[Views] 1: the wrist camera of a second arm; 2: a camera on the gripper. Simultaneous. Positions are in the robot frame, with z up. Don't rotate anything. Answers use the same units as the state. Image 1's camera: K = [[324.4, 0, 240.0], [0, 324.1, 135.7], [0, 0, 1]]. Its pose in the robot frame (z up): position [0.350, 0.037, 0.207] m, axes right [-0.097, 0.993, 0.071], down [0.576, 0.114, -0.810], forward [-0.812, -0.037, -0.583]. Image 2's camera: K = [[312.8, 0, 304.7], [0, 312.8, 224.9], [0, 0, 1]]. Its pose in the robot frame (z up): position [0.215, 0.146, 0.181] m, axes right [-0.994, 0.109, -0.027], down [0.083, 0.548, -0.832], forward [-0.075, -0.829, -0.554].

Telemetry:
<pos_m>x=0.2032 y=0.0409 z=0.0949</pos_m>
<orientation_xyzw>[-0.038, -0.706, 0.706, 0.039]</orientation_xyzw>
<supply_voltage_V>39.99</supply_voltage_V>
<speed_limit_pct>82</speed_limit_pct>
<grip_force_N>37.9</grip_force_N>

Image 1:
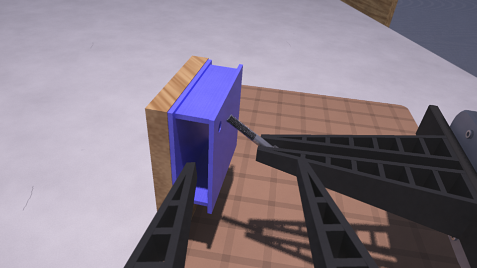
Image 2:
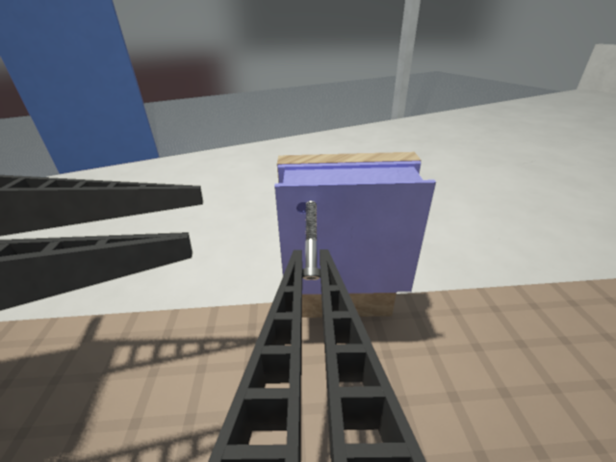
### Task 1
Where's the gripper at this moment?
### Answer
x=0.2032 y=0.0409 z=0.0949
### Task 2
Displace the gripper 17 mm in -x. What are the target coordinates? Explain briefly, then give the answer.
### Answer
Now at x=0.2032 y=0.0409 z=0.0949
Move by x=-0.0170 y=0.0000 z=0.0000
x: 0.2032 - 0.0170 = 0.1862
y: 0.0409 + 0.0000 = 0.0409
z: 0.0949 + 0.0000 = 0.0949
Final answer: x=0.1862 y=0.0409 z=0.0949
